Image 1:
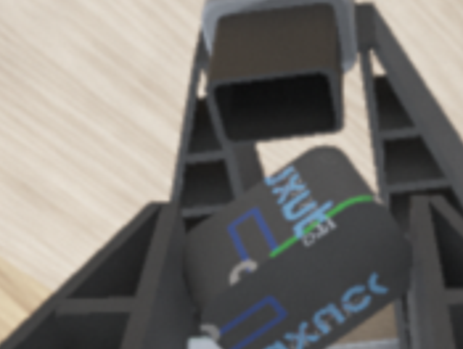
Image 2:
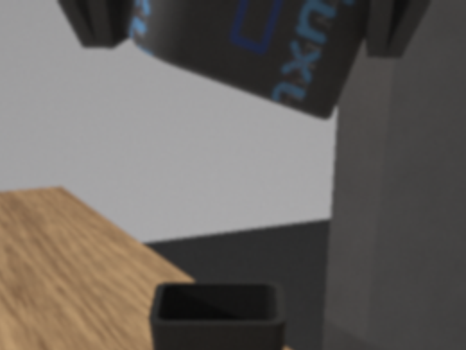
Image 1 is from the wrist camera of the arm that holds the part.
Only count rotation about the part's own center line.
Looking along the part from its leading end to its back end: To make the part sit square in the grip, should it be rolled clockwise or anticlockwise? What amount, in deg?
28° anticlockwise

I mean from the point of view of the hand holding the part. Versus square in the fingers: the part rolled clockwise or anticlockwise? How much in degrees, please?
28° anticlockwise
